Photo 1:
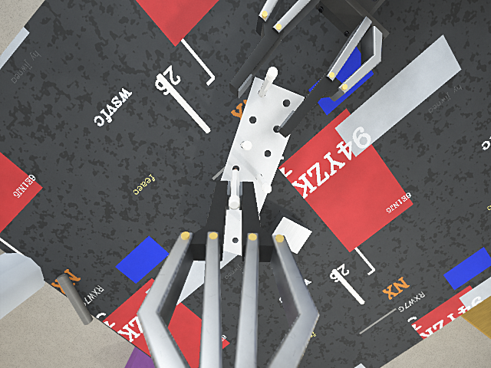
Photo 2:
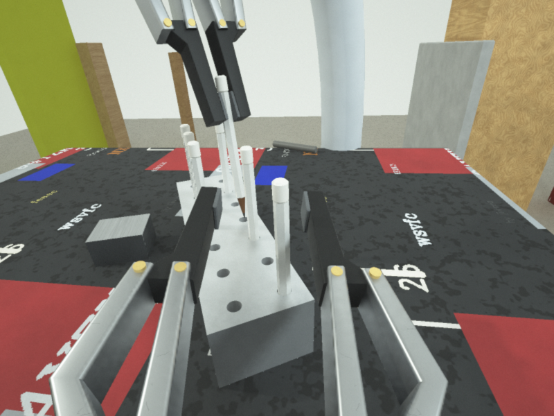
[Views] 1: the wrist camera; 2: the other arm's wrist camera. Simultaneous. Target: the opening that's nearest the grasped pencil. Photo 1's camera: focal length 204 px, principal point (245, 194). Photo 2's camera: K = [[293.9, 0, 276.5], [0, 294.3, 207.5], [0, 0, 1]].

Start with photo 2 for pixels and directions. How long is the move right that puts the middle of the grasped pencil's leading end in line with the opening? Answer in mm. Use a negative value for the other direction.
-1
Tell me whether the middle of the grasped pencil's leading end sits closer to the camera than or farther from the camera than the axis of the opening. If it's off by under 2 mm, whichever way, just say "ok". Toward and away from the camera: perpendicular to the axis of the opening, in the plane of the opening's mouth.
ok
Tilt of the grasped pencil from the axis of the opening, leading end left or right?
Right
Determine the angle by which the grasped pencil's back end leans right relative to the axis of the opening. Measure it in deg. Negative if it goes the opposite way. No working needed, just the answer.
-3
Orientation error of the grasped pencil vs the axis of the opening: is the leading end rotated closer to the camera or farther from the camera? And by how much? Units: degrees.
6° closer
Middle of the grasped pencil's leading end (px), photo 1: (235, 168)
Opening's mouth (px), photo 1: (235, 168)
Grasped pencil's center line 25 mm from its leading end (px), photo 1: (235, 174)
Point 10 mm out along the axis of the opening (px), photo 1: (235, 170)
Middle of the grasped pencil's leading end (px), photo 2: (244, 217)
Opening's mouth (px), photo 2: (243, 219)
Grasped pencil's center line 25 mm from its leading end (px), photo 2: (239, 188)
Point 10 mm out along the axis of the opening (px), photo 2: (242, 208)
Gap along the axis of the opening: 2 mm
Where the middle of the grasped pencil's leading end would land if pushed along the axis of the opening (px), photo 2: (244, 219)
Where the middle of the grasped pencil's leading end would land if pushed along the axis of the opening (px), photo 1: (235, 168)
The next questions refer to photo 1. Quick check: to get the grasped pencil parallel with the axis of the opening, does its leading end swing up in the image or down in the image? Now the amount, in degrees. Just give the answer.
7° down
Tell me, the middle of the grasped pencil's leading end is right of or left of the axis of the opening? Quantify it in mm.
0 mm
